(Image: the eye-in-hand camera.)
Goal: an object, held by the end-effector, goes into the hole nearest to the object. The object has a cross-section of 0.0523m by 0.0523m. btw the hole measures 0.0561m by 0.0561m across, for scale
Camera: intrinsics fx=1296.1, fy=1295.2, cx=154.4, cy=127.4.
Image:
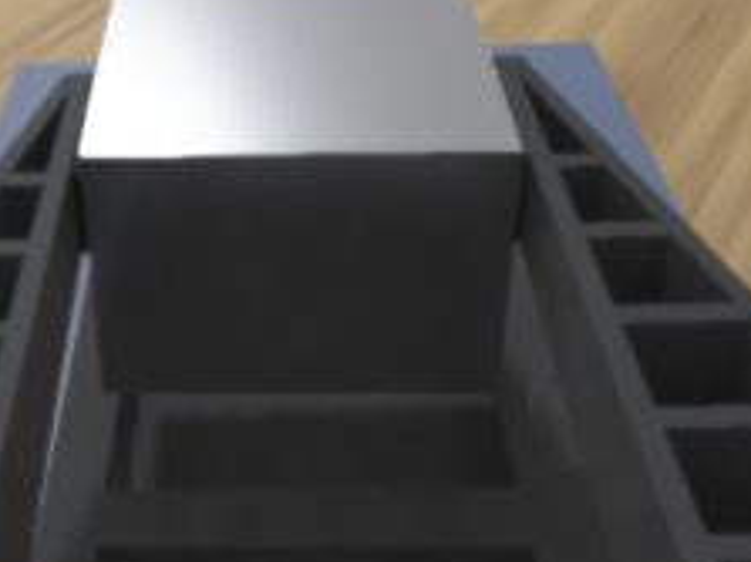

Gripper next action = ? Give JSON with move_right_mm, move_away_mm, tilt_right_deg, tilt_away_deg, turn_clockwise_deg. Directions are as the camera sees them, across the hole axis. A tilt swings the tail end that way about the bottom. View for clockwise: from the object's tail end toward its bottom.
{"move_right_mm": 1.3, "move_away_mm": -1.3, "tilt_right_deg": -2, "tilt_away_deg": 2, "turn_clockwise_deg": 0}
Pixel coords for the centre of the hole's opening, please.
[303, 357]
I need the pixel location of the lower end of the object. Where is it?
[292, 274]
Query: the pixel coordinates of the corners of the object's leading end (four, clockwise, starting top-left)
[132, 182], [446, 178], [498, 394], [102, 393]
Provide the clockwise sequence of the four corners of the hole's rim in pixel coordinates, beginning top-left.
[138, 258], [463, 250], [521, 487], [104, 489]
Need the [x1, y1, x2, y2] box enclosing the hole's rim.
[104, 250, 521, 489]
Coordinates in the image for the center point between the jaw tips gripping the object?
[290, 103]
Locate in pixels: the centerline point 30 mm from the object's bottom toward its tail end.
[292, 100]
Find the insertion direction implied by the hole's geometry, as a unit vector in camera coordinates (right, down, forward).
[0.08, 0.88, 0.48]
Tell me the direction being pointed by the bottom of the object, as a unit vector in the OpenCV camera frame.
[0.05, 0.86, 0.50]
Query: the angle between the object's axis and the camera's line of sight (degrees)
53°
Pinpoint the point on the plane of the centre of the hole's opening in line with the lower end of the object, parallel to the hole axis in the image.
[294, 351]
